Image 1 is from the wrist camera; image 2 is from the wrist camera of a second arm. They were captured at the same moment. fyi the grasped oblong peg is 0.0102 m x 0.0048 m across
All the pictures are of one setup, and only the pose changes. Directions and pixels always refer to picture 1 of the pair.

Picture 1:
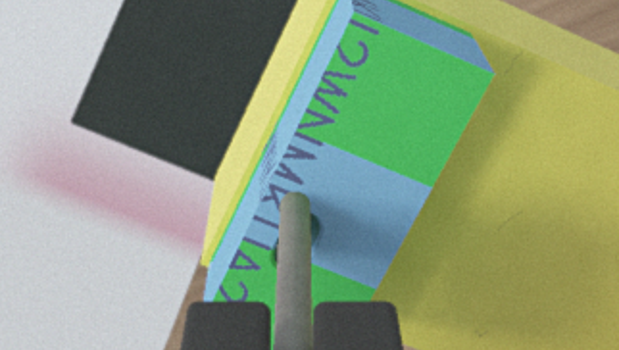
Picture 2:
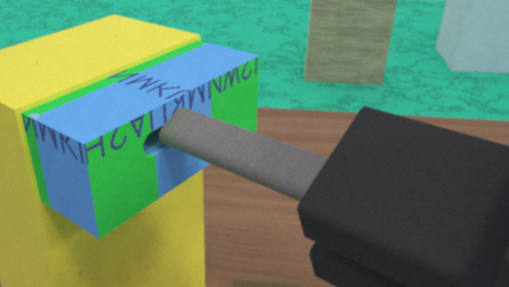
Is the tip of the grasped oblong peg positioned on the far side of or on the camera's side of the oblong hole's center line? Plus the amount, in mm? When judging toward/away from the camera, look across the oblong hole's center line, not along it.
camera's side, 4 mm
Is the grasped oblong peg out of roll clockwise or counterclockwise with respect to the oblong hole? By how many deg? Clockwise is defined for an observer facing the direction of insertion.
counterclockwise, 24°
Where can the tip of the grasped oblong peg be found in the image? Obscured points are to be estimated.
(295,219)
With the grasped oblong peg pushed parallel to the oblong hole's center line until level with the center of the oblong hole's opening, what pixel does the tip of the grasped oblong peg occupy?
(295,219)
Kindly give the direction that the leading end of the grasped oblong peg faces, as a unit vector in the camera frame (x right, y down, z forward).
[0.01, -0.34, 0.94]

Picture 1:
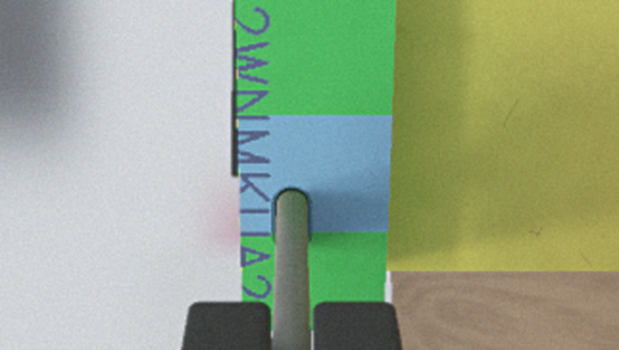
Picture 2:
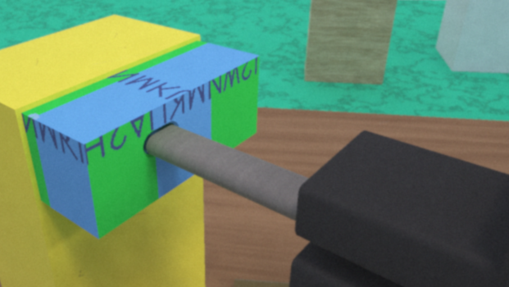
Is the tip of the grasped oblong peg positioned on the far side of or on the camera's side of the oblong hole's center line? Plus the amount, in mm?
0 mm
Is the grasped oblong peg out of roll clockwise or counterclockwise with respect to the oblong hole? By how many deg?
0°
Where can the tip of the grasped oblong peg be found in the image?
(291,219)
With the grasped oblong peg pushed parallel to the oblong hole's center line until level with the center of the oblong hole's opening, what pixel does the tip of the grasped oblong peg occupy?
(291,219)
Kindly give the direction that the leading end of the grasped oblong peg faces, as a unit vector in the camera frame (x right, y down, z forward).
[0.00, -0.34, 0.94]

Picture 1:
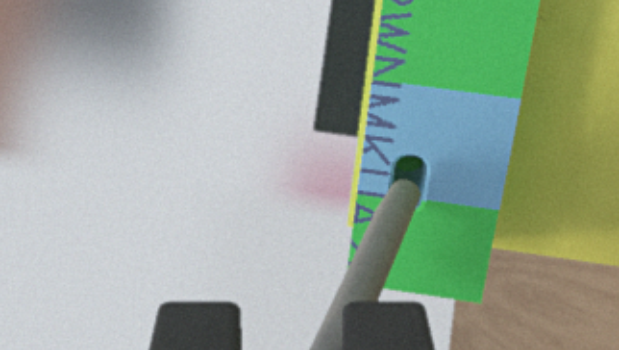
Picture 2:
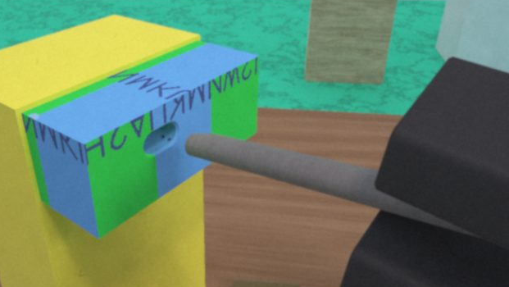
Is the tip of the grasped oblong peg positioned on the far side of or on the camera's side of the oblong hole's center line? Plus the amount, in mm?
camera's side, 2 mm
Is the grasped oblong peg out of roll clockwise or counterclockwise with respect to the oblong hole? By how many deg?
clockwise, 21°
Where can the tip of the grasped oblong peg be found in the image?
(397,205)
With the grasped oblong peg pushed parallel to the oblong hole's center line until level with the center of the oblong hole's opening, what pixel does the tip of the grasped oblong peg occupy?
(399,174)
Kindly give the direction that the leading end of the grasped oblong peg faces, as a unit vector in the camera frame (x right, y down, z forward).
[0.31, -0.41, 0.86]
